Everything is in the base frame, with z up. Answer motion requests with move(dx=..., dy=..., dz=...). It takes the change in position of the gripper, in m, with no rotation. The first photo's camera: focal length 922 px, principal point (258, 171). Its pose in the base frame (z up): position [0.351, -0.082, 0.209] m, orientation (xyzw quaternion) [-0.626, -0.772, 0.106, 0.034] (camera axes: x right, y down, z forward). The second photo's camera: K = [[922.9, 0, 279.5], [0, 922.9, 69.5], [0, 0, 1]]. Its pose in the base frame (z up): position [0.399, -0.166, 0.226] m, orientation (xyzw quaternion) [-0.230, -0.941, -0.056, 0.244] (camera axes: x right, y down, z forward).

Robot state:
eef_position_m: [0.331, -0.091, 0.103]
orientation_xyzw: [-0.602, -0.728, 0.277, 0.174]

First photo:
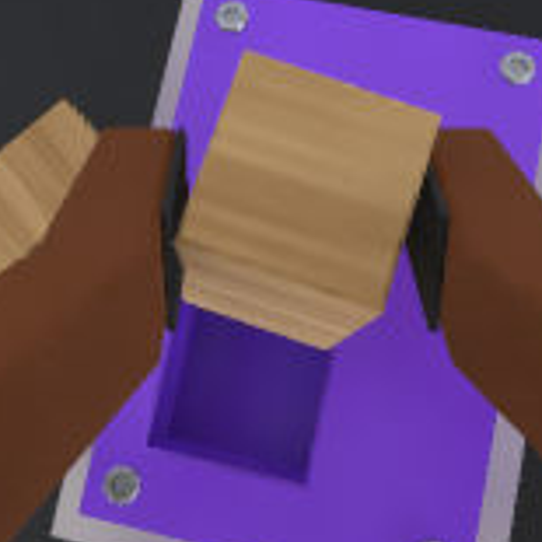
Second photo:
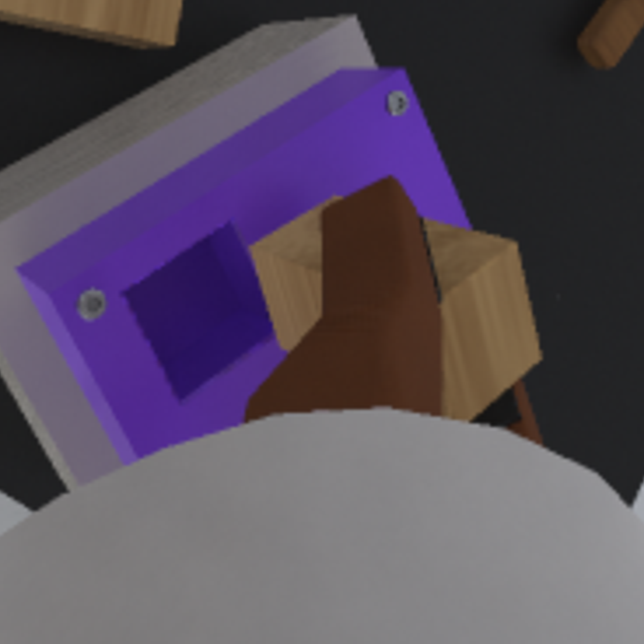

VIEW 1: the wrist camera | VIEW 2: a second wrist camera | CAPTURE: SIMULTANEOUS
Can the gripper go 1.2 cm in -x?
move(dx=-0.012, dy=0.000, dz=0.000)
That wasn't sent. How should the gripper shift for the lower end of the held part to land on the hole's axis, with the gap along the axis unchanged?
move(dx=0.019, dy=-0.002, dz=0.000)
